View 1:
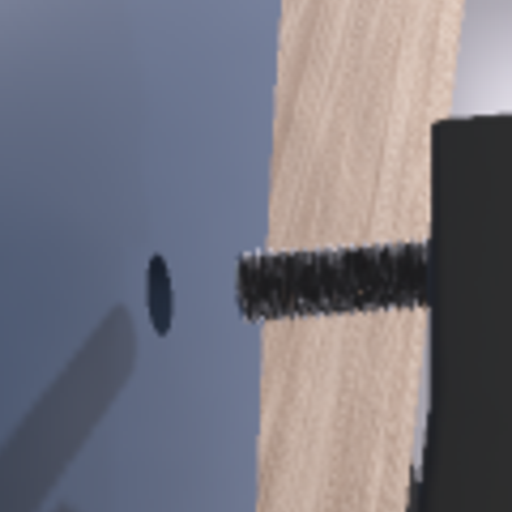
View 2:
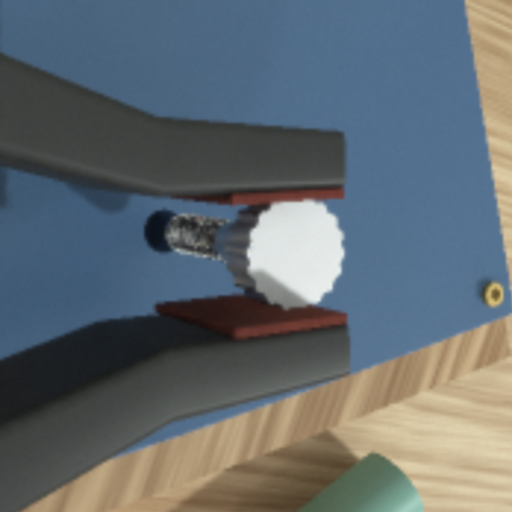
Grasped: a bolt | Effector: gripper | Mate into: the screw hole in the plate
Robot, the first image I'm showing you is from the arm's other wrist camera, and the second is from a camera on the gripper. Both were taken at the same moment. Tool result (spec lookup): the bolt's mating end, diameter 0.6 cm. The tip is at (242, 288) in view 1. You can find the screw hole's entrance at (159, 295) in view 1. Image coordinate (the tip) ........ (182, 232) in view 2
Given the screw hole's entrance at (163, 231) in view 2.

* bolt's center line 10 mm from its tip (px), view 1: (365, 278)
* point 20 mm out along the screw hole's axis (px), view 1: (401, 277)
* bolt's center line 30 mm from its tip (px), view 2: (289, 251)
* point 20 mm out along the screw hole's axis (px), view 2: (221, 238)
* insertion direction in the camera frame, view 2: [-0.64, 0.03, 0.77]
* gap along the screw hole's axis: 7 mm
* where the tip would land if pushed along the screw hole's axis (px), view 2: (163, 230)
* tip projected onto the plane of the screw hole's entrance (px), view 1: (159, 294)

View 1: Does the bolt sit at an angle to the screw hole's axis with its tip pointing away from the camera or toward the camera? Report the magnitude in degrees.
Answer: toward, 2.6°
